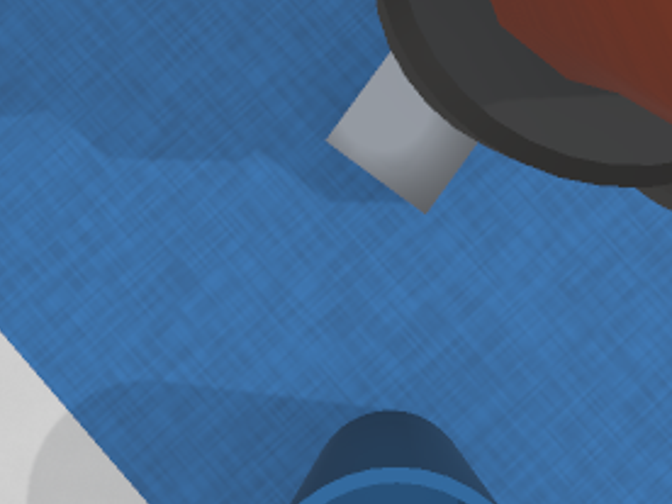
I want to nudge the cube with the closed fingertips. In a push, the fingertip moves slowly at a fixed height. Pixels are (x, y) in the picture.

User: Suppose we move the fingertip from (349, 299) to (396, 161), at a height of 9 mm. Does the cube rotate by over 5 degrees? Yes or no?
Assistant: No
